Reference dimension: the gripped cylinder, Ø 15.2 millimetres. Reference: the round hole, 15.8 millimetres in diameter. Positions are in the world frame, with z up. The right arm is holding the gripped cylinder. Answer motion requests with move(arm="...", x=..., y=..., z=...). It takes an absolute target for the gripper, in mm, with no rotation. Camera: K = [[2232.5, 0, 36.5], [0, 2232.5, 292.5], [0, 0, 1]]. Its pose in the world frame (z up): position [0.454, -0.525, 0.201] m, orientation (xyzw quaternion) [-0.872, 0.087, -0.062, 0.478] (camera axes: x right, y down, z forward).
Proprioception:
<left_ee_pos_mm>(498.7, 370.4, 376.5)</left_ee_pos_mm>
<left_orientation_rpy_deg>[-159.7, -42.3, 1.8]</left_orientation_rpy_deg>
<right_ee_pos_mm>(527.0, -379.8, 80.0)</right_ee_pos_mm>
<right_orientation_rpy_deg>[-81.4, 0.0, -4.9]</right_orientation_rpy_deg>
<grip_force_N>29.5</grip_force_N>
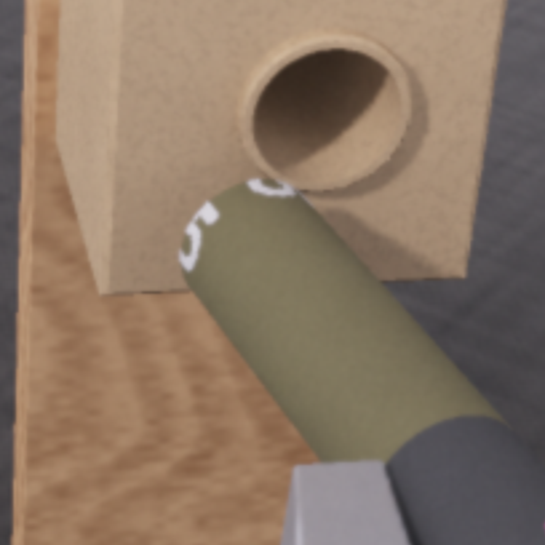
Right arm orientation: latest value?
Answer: [-81.4, 0.0, -4.9]
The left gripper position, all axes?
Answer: (498.7, 370.4, 376.5)
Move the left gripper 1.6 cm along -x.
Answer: move(arm="left", x=482.7, y=370.4, z=376.5)
